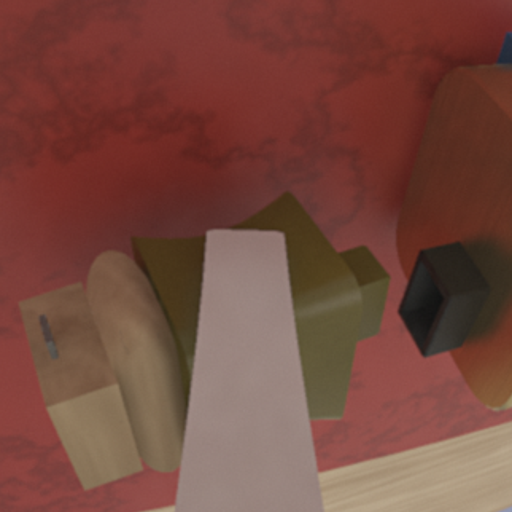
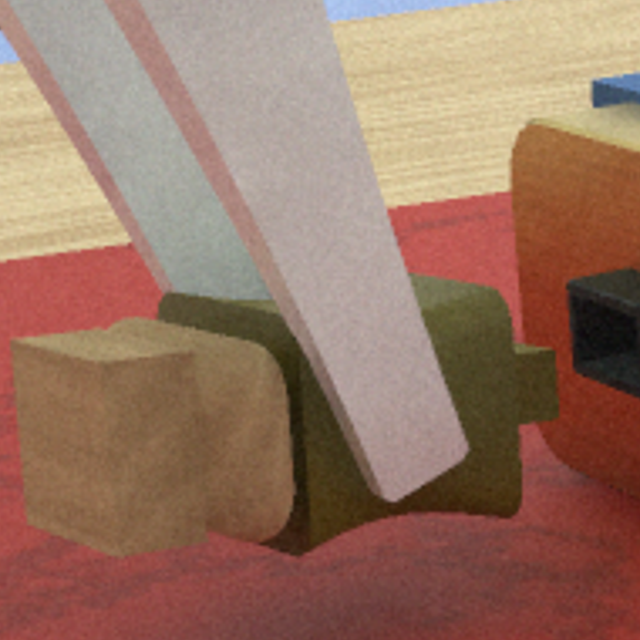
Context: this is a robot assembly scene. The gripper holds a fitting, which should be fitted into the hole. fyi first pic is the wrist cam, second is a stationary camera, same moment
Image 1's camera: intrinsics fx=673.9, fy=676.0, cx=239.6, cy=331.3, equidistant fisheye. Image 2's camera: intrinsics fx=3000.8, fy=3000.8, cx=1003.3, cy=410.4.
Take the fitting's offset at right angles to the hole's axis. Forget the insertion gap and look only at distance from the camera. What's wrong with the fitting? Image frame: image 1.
Too close to the camera.
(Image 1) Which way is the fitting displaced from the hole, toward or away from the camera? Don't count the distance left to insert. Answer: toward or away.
toward
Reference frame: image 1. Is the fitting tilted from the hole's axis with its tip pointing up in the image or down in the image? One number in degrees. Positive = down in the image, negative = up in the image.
-4.8
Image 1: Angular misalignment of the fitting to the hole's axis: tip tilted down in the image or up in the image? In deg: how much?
up, 4.8°
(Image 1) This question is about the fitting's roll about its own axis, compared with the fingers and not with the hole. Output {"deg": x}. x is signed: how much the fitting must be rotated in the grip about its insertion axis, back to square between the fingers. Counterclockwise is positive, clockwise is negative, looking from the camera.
{"deg": -4.5}
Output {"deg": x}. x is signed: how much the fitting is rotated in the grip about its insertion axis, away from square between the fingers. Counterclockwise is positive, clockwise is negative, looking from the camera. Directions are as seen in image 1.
{"deg": 4.5}
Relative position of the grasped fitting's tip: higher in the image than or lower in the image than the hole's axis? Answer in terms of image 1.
higher
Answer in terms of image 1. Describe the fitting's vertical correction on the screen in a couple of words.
Move it down
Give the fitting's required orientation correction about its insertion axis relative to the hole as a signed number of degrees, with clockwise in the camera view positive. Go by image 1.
5.2°
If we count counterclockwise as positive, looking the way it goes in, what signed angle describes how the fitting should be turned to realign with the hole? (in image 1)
-5.2°
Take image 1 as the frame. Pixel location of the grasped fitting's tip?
(373, 289)
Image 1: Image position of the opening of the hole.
(421, 306)
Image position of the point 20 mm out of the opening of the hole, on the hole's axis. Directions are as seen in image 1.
(339, 327)
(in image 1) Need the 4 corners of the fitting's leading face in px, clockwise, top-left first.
(366, 246), (390, 276), (379, 331), (358, 301)
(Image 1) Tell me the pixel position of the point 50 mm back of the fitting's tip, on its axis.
(146, 367)
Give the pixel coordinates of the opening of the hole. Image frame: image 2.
(606, 340)
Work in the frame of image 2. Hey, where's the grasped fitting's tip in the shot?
(526, 377)
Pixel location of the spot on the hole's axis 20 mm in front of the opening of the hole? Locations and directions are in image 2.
(483, 367)
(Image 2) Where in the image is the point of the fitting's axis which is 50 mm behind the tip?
(201, 425)
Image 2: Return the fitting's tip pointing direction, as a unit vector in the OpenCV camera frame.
[0.77, -0.14, 0.62]
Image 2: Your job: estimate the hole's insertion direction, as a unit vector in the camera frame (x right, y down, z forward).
[0.79, -0.20, 0.58]
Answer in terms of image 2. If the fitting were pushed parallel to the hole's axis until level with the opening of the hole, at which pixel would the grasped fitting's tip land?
(593, 362)
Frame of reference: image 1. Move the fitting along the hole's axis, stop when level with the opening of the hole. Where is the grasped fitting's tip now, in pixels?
(418, 279)
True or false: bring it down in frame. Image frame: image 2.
False
